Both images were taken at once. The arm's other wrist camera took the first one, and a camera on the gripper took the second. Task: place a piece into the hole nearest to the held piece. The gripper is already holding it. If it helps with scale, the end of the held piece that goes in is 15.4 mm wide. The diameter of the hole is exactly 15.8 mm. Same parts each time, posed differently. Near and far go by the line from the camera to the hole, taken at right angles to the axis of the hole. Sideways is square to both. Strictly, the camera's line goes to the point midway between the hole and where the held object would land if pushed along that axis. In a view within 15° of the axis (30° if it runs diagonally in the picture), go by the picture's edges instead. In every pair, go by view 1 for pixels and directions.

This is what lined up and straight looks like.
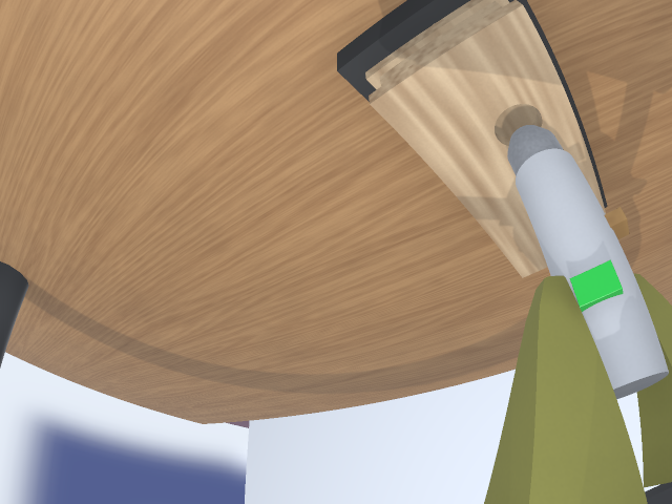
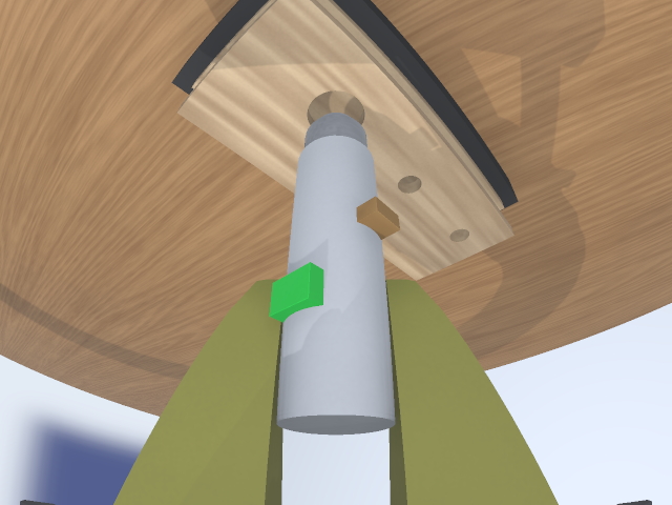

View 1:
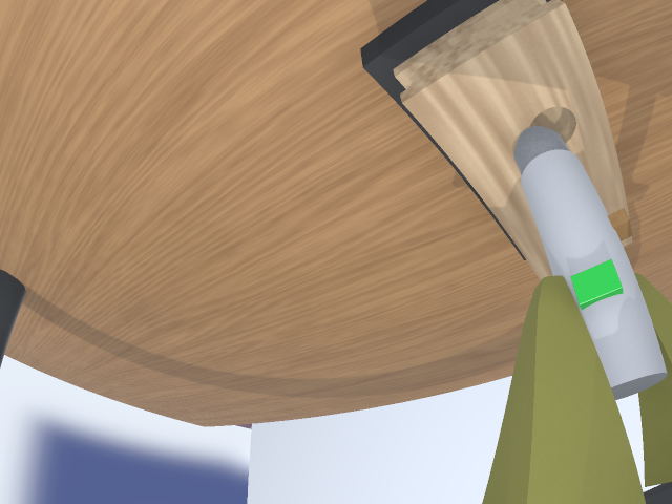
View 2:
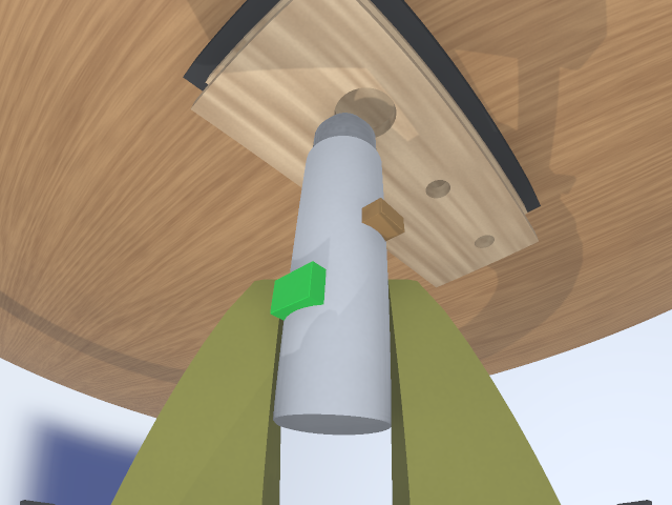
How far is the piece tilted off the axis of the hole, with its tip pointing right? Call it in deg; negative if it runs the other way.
2
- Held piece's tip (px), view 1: (533, 140)
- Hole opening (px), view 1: (552, 129)

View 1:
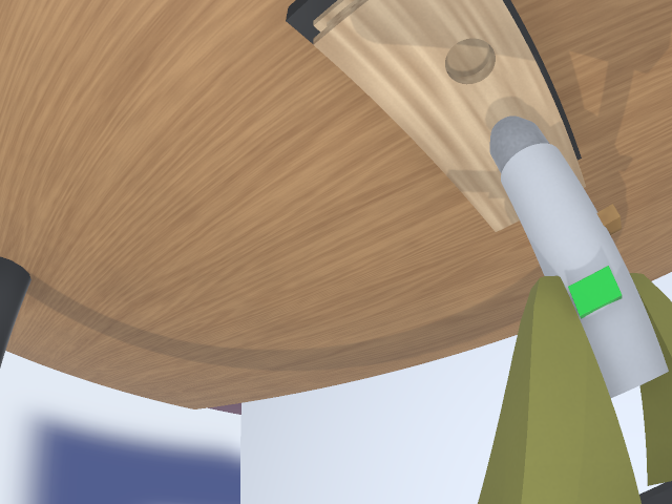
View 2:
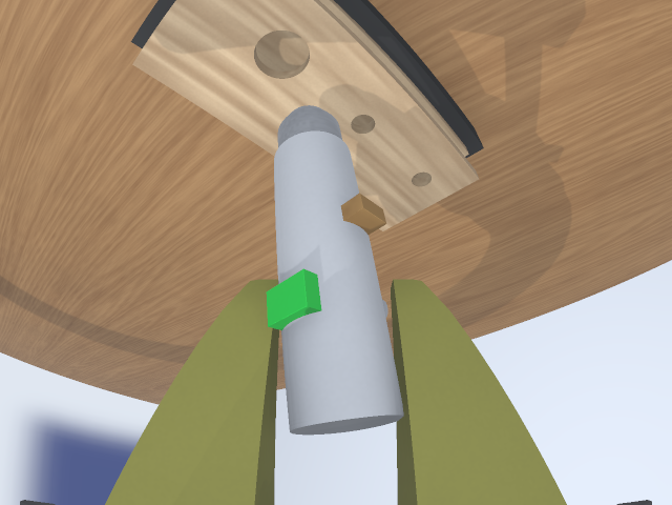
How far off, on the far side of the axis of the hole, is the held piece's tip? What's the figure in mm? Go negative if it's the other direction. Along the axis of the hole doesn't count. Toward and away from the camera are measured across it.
12.1
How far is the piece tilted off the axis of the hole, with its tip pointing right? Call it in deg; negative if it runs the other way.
-3
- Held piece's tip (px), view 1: (508, 131)
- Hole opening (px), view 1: (470, 62)
